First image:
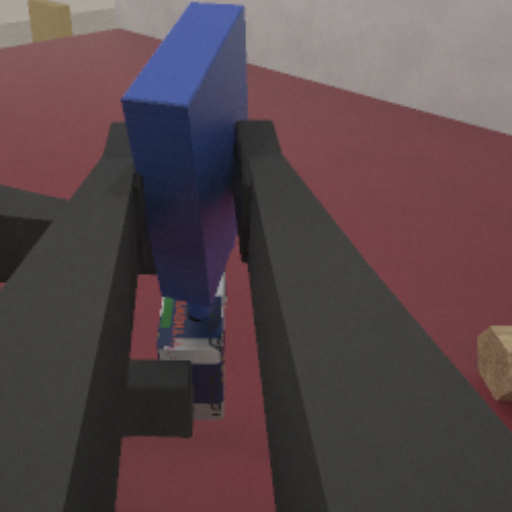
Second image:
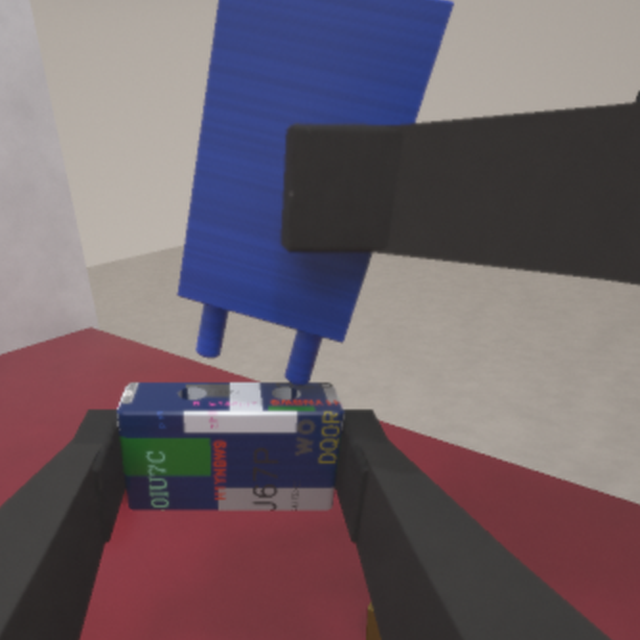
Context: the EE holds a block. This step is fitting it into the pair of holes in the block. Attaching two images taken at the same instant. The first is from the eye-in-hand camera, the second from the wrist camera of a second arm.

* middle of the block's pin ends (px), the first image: [213, 276]
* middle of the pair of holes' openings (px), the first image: [199, 282]
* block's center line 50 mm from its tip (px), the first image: [199, 142]
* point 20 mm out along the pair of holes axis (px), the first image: [197, 228]
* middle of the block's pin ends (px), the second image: [251, 367]
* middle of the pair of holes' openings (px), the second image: [239, 393]
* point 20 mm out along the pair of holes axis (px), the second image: [239, 316]
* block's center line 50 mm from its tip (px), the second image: [302, 147]
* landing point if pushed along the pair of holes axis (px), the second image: [251, 386]
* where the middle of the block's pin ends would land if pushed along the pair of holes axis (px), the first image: [213, 290]

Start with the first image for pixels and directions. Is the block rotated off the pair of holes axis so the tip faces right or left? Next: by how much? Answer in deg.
right, 3 degrees

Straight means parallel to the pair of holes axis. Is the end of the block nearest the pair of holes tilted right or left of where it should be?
right

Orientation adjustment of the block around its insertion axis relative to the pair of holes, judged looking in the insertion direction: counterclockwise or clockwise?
counterclockwise

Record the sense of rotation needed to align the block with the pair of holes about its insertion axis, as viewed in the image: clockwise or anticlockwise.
anticlockwise

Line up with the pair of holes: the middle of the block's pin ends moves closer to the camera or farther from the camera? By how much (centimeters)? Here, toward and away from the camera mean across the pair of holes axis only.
farther, 0.35 cm

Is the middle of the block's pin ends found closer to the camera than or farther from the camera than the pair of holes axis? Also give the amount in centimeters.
closer, 0.35 cm

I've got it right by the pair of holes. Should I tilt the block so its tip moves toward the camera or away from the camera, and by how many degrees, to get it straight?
Tip toward the camera, 11°

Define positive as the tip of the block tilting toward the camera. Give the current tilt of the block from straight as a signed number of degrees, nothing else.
-11

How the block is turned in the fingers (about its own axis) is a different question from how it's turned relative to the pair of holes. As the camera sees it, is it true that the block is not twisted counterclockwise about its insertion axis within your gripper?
Yes

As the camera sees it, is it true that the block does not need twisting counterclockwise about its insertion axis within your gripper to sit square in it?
No
